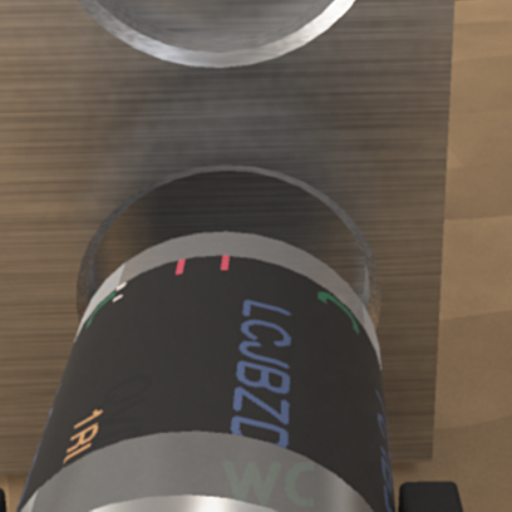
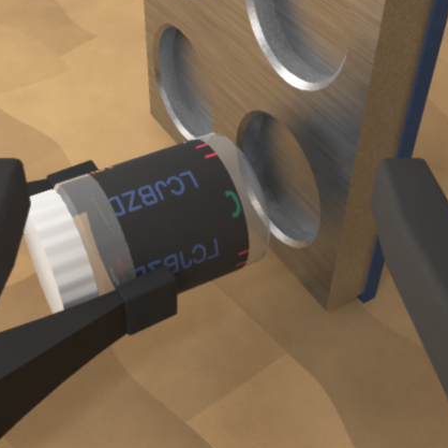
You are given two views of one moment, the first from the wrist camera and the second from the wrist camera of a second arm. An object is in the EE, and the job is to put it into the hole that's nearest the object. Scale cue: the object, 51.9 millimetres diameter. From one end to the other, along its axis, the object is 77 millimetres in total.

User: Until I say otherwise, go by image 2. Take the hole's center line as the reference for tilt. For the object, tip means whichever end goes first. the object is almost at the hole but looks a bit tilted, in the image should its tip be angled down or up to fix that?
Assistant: its tip should be angled up.

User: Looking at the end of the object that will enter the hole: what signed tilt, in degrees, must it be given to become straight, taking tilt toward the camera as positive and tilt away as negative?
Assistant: -2°

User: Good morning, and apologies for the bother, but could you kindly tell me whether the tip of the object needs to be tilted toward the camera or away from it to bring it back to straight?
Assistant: Away

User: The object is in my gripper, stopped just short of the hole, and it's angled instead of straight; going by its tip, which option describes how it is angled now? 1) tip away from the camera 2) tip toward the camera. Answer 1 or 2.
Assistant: 2
